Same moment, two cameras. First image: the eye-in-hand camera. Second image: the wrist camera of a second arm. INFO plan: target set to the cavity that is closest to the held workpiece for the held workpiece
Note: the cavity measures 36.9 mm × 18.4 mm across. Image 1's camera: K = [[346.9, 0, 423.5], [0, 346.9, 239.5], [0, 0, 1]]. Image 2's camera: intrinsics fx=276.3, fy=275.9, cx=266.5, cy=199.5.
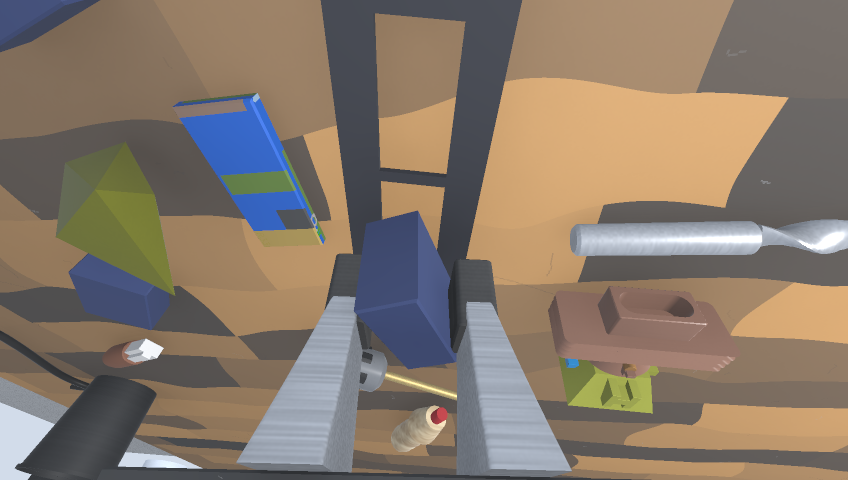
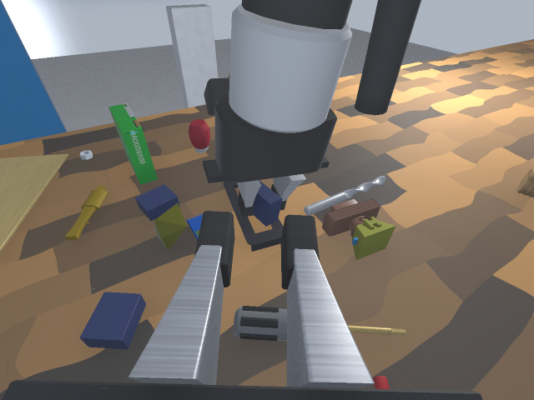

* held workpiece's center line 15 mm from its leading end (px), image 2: [262, 202]
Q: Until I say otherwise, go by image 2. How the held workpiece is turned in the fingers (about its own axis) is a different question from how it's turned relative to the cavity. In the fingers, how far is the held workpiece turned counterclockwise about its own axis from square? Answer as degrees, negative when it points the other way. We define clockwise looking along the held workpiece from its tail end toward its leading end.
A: 22
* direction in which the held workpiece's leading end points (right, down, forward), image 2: [-0.13, 0.75, 0.65]
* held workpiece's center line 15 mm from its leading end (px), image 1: [412, 295]
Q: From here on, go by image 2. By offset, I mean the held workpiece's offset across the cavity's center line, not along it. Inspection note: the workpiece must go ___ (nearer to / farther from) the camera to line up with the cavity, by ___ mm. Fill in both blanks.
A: Farther from, 1.1 mm
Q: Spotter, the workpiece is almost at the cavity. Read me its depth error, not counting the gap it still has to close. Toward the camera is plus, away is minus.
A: +1.1 mm
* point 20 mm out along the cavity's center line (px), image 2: [257, 203]
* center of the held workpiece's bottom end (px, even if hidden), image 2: [260, 213]
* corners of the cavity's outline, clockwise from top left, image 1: [379, 180], [444, 187], [434, 272], [383, 266]
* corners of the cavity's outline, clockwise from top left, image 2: [243, 208], [260, 204], [273, 228], [255, 233]
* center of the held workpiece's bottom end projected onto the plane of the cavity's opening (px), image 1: [415, 236]
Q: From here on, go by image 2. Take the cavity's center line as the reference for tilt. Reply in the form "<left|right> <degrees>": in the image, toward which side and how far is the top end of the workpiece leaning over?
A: right 6
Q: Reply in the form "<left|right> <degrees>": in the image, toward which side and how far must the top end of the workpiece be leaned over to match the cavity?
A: left 6
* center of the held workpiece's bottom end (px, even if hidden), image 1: [412, 253]
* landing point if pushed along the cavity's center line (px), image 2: [260, 218]
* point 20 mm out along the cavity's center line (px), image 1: [401, 281]
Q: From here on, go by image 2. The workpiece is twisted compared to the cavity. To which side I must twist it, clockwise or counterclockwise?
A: Clockwise
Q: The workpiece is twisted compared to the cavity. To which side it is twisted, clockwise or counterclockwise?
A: Counterclockwise
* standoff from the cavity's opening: 7.5 mm
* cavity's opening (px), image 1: [410, 231]
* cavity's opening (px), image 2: [258, 218]
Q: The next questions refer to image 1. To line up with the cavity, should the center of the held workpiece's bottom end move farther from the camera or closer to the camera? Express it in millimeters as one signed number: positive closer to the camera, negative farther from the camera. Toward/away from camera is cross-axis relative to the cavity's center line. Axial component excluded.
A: 1.6
